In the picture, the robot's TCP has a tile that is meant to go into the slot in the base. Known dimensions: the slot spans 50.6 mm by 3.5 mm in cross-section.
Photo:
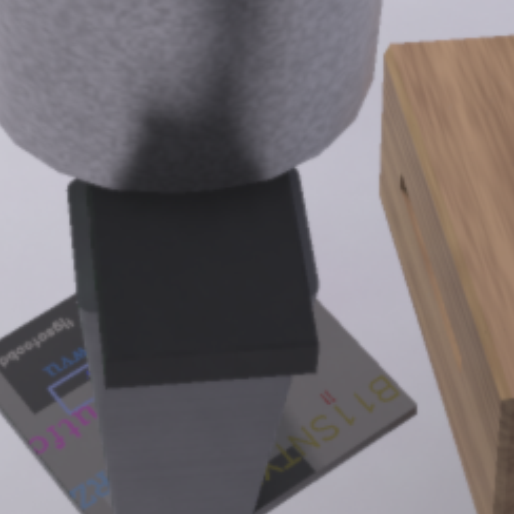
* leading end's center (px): (318, 304)
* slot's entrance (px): (429, 268)
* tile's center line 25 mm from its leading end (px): (191, 384)
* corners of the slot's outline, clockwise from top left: (400, 171), (461, 358), (460, 375), (400, 188)
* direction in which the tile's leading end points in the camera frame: [0.82, -0.47, 0.32]
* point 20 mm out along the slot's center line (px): (307, 277)
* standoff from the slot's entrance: 19.3 mm
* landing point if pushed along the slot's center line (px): (438, 295)
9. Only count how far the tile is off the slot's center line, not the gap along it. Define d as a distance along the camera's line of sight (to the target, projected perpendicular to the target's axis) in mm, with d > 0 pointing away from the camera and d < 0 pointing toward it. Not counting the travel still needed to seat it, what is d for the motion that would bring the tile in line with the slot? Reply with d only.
5.9
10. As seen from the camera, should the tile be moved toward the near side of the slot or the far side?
far
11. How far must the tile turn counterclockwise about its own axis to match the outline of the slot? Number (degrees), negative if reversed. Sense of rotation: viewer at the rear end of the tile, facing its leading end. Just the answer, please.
16
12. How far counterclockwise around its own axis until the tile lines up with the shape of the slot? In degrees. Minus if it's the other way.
16
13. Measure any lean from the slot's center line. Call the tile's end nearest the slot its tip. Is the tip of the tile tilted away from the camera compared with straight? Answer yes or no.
yes
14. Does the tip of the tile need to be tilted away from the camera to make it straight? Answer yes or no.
no
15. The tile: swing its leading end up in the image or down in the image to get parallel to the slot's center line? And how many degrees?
26° down
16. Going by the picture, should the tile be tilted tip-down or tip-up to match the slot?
tip-down
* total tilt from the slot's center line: 30°
